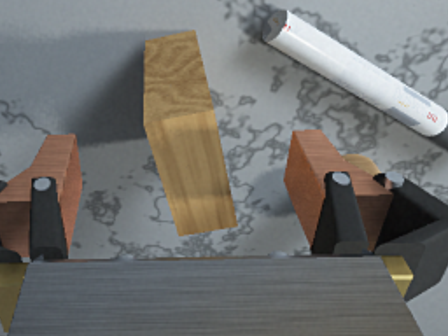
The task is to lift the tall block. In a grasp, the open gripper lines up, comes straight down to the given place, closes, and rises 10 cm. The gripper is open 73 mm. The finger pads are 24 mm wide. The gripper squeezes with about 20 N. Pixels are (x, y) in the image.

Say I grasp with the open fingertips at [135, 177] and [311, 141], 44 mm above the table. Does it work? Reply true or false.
true
